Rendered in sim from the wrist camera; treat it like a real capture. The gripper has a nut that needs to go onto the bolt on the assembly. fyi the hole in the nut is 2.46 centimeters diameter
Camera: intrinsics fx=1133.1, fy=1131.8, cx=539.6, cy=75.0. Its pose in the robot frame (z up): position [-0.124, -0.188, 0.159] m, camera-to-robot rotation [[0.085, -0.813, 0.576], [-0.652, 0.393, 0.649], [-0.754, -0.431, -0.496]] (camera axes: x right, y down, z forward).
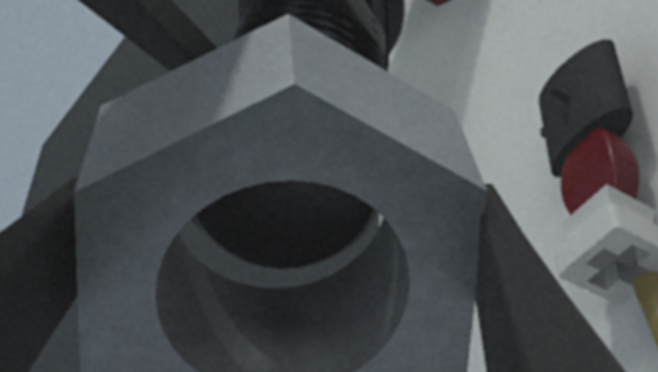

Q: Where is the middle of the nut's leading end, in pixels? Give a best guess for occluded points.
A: (281, 196)

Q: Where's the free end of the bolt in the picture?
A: (283, 186)

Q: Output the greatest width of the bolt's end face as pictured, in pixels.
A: 189 px

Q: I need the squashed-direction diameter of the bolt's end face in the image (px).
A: 165 px

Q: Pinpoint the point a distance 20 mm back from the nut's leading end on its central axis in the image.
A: (285, 289)

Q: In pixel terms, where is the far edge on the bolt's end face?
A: (265, 265)

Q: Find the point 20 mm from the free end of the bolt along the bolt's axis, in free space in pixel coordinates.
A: (263, 275)

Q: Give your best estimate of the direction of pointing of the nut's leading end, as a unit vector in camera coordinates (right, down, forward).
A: [-0.23, -0.37, 0.90]

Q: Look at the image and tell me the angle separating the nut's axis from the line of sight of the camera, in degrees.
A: 28°

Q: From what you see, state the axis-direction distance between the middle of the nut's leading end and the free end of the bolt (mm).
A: 2.4 mm

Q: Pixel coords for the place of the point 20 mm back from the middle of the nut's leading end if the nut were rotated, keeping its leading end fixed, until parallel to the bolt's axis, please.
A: (260, 288)

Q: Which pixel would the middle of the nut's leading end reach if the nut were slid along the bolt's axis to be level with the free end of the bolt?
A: (283, 186)

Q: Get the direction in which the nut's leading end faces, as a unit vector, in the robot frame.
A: [0.80, 0.59, -0.12]

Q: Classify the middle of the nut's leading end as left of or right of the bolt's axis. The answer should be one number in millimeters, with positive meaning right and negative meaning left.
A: 0.0

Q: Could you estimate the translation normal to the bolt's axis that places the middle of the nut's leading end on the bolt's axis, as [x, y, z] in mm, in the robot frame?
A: [0.0, 0.0, 0.0]

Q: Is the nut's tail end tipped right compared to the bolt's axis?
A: Yes

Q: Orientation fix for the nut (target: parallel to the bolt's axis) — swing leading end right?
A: Yes

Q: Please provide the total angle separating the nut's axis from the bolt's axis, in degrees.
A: 7°
